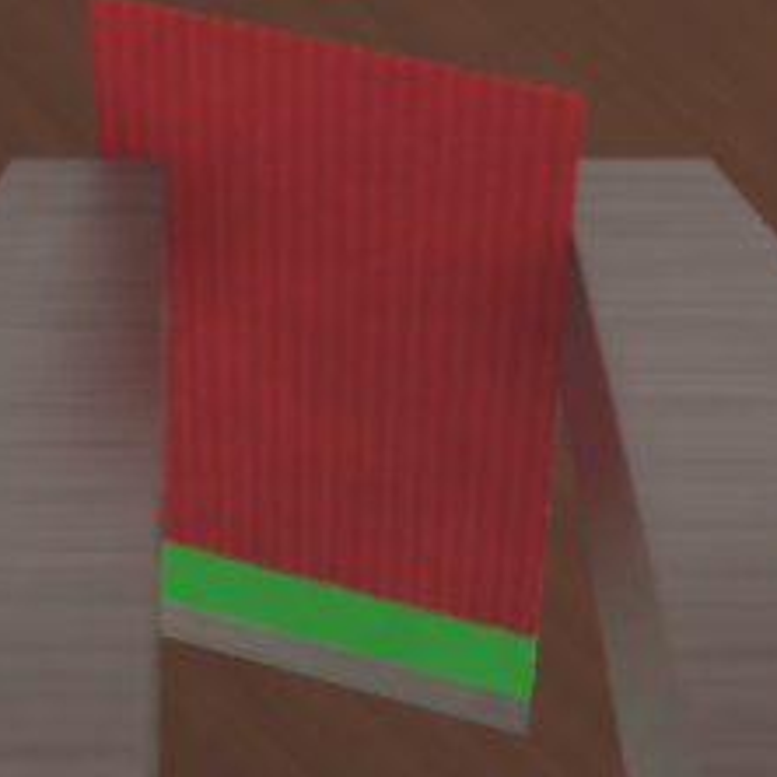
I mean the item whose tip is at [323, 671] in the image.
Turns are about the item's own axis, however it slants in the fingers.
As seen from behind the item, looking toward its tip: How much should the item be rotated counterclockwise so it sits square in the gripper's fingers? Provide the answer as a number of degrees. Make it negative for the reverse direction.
19
